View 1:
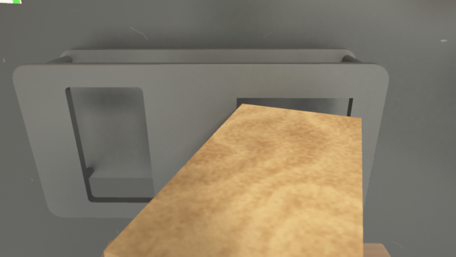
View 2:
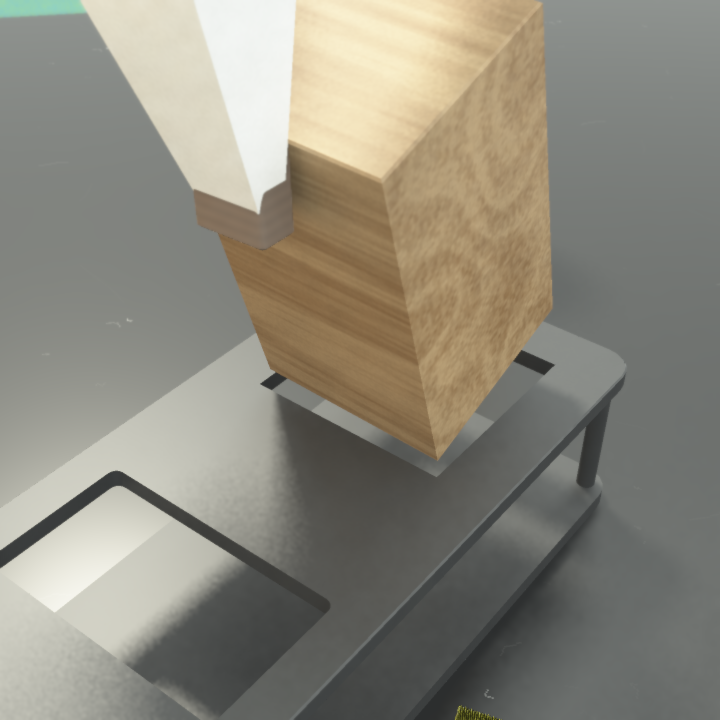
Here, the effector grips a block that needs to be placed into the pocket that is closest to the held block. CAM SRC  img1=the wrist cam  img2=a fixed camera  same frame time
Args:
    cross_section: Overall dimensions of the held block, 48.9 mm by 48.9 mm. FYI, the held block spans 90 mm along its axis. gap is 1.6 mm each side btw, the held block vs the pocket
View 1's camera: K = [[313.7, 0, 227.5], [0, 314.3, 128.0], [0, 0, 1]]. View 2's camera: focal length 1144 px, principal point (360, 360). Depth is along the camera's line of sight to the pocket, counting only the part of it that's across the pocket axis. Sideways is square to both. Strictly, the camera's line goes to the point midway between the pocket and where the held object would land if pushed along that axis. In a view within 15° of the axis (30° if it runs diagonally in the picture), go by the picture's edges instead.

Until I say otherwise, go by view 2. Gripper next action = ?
Swing the block's back end 9° right and 18° away from the camera, pivoting on its tip. Then slide it straight in.
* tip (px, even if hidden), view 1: (293, 160)
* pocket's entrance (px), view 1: (290, 150)
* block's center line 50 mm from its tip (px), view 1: (265, 238)
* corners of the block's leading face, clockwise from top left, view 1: (243, 104), (359, 118), (342, 215), (242, 193)
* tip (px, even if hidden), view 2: (410, 340)
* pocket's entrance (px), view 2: (409, 374)
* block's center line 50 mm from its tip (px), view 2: (381, 197)
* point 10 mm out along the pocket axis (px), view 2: (411, 341)
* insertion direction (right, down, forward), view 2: [-0.02, 0.79, 0.61]
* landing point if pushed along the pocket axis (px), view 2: (409, 374)
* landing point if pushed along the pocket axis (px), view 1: (290, 150)
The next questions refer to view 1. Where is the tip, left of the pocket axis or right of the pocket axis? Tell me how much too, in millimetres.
left, 0.2 mm
